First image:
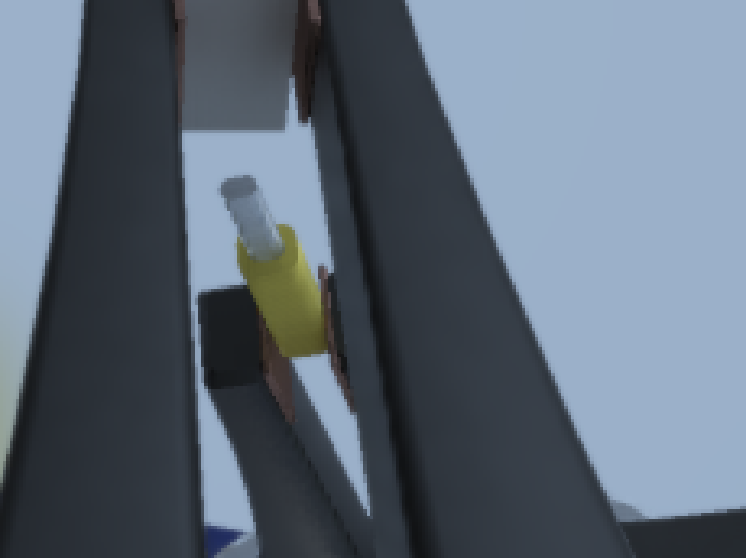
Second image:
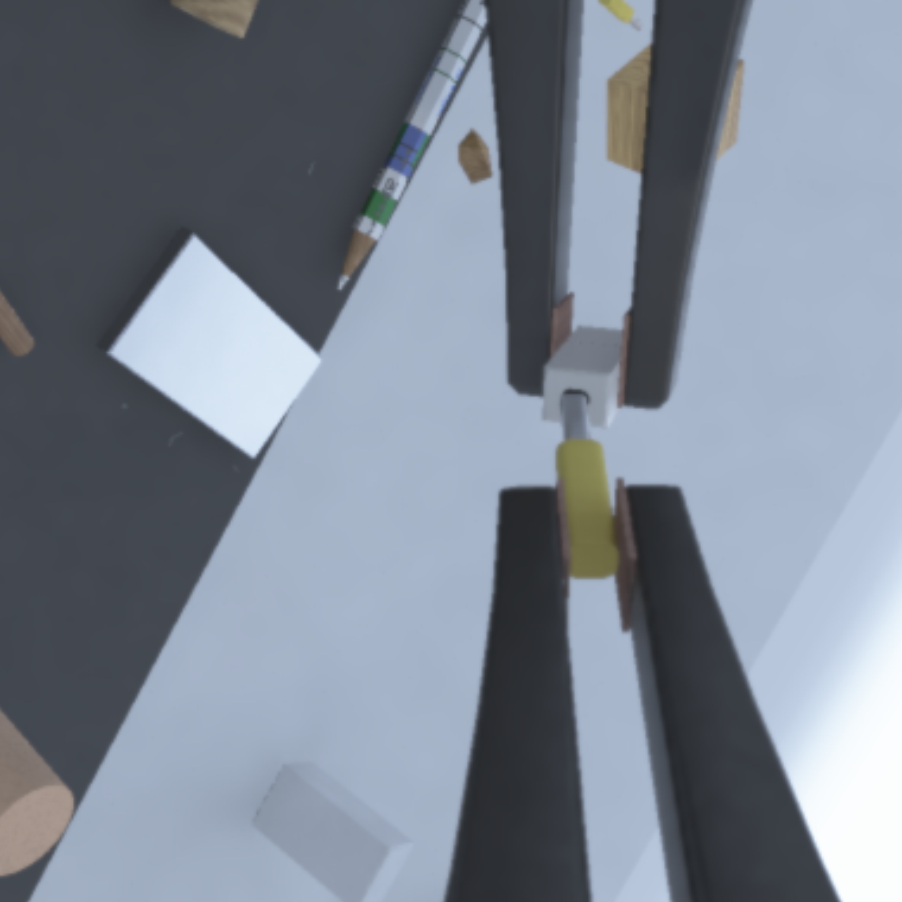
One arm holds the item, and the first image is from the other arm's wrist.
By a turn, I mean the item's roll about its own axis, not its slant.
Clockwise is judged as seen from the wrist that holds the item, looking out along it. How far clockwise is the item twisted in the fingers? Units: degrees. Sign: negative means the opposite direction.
0.0
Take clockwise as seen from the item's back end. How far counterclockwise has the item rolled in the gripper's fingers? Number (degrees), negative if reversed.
0.0
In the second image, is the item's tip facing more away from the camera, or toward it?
away
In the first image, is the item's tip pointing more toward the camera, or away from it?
toward
